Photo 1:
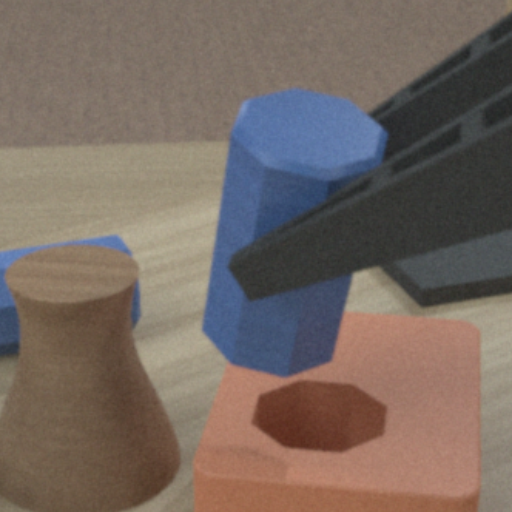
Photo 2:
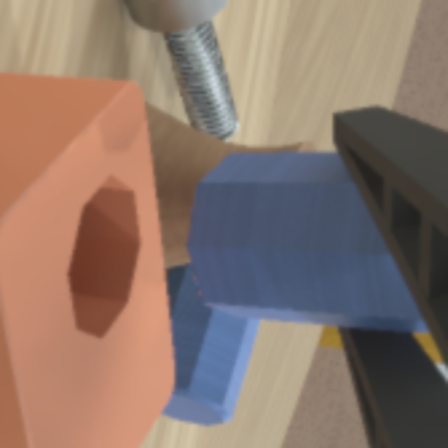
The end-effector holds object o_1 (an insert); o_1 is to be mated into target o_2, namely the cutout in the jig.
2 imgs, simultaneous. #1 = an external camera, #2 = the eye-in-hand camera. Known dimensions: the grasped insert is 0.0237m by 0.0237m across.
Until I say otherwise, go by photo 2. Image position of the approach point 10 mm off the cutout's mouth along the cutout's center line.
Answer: [165, 266]

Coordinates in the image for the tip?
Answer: [227, 235]

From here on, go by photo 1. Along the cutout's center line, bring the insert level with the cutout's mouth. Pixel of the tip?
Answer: [269, 412]

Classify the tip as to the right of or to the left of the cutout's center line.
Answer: Left

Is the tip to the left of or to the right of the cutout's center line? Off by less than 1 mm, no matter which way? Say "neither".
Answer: Left

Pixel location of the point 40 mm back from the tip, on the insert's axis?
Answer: [307, 145]

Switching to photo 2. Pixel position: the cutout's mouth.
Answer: [106, 258]

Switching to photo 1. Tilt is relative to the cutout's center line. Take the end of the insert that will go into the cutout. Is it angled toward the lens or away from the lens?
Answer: Away from the lens

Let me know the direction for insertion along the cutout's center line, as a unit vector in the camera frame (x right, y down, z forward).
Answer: [0.01, 0.87, 0.50]

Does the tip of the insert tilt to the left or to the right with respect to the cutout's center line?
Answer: Left

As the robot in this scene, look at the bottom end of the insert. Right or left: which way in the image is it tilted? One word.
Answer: left

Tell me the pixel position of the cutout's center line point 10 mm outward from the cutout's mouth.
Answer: [321, 367]

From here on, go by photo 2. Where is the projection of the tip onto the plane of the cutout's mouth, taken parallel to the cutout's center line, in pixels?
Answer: [130, 222]

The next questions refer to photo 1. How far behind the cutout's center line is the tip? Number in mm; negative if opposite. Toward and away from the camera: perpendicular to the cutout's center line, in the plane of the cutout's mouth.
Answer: 0.2

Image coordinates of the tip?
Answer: [270, 333]

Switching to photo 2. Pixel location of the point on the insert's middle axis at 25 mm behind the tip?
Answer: [371, 240]

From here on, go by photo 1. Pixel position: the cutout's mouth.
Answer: [319, 414]

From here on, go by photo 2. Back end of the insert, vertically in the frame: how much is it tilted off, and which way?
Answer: 4°, up

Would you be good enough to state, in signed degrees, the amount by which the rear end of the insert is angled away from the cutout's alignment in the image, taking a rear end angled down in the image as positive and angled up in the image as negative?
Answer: -4°

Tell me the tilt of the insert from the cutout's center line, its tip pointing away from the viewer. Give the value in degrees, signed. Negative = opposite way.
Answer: 14
